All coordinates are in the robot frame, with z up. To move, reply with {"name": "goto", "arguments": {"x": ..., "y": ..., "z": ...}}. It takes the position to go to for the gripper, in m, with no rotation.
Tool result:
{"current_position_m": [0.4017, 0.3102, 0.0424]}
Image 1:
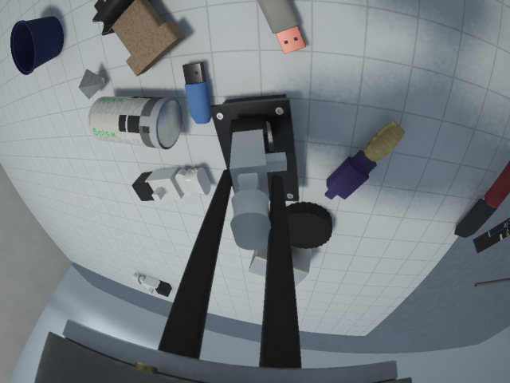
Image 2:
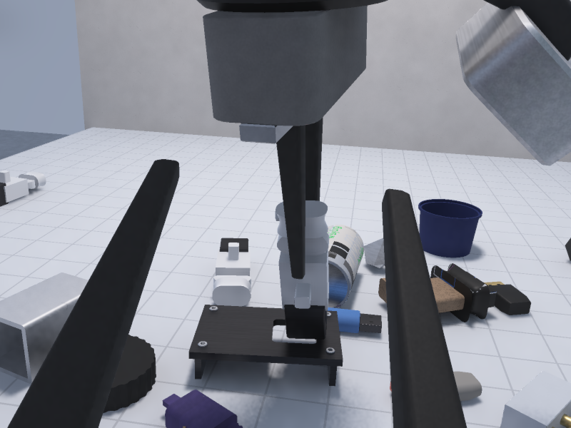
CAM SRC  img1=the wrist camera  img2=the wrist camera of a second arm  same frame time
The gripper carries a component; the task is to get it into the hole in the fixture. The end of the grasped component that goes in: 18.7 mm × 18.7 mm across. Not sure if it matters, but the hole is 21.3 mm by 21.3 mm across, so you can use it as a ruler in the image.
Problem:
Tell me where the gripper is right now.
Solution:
[0.4017, 0.3102, 0.0424]
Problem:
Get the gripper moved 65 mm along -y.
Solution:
{"name": "goto", "arguments": {"x": 0.4017, "y": 0.2452, "z": 0.0424}}
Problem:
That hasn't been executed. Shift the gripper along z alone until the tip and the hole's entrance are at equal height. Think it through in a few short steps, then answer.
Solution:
Now at [0.4017, 0.3102, 0.0424]
Move by [0.0000, 0.0000, -0.0029]
x: 0.4017 + 0.0000 = 0.4017
y: 0.3102 + 0.0000 = 0.3102
z: 0.0424 - 0.0029 = 0.0395
Answer: {"name": "goto", "arguments": {"x": 0.4017, "y": 0.3102, "z": 0.0395}}
